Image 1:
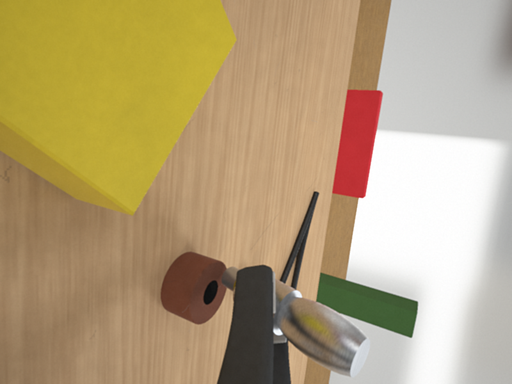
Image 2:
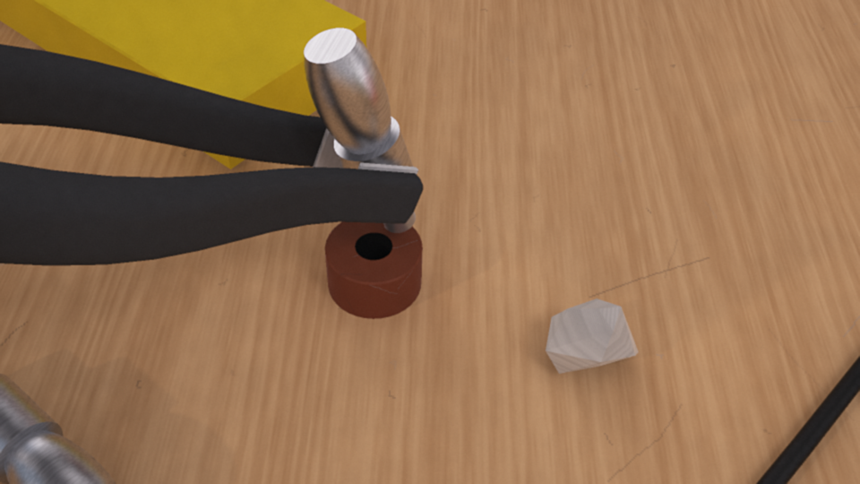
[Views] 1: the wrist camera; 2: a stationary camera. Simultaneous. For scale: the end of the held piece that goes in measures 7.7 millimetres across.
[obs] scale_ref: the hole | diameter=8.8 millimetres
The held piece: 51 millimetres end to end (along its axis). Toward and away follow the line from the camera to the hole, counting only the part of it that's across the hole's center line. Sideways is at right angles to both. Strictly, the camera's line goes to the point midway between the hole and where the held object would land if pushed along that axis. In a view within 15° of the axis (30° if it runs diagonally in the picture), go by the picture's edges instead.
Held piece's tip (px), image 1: (229, 276)
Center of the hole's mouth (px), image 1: (210, 292)
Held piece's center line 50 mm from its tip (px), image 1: (356, 355)
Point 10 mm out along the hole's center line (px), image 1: (234, 301)
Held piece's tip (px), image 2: (400, 221)
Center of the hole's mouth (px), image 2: (373, 246)
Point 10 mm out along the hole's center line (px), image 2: (372, 215)
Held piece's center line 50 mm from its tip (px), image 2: (332, 50)
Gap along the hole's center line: 3.4 mm
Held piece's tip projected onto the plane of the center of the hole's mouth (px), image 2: (400, 231)
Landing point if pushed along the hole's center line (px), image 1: (221, 273)

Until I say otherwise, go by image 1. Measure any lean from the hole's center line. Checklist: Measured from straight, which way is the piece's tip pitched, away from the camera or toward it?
The tip is pitched 12° away from the camera.

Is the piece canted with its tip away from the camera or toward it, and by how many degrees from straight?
Tip away from the camera, 12°

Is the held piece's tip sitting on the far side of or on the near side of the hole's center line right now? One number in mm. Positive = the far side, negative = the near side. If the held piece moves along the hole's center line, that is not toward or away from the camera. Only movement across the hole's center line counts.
+2.4

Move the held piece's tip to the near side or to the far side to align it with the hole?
Near side

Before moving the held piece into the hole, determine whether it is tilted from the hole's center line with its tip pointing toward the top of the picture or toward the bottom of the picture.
Up
